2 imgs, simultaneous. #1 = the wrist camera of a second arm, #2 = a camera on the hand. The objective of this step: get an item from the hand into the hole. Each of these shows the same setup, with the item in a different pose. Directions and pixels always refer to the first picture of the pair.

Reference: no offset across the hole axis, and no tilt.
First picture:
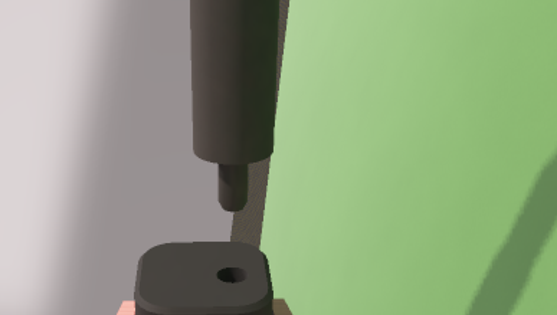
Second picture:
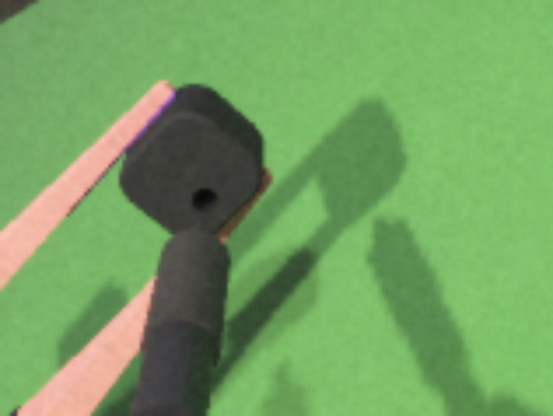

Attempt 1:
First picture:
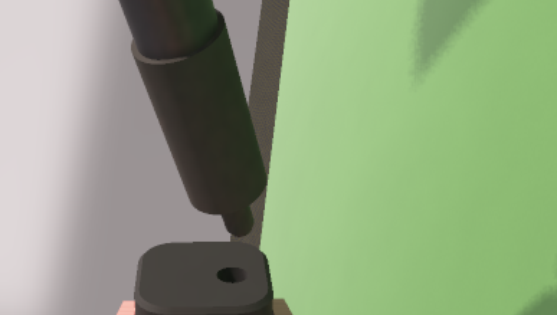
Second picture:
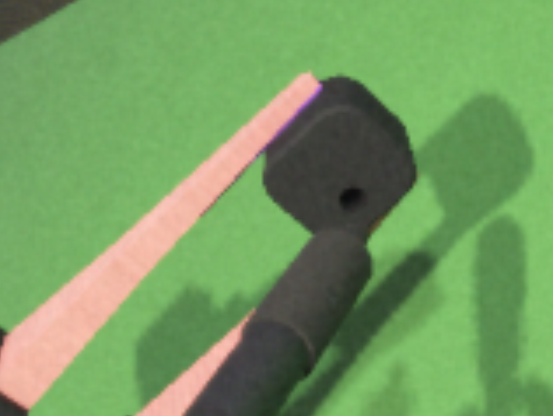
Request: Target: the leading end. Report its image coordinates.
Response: (241, 229)

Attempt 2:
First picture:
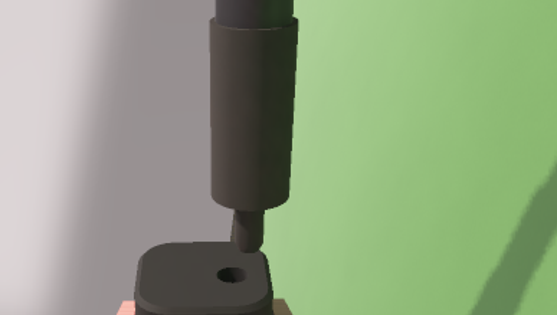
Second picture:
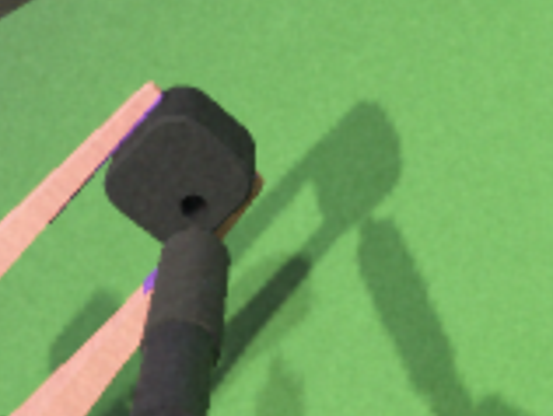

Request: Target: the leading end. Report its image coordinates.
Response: (248, 248)

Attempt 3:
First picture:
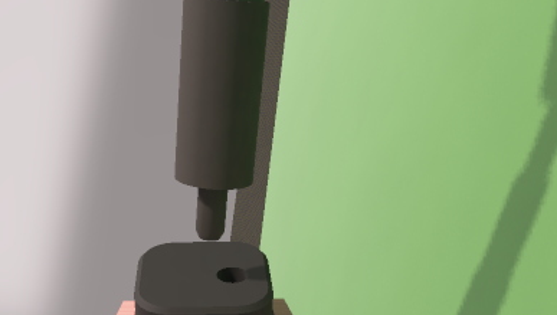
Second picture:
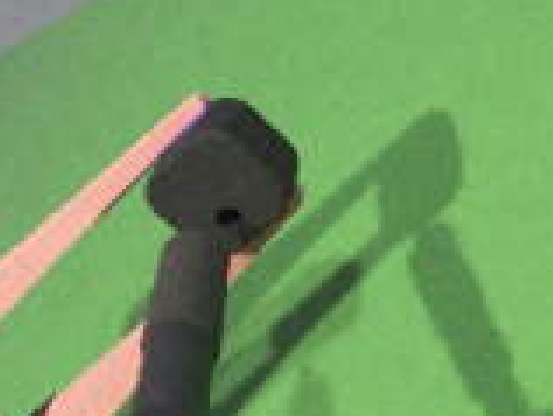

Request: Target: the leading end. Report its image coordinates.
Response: (209, 237)
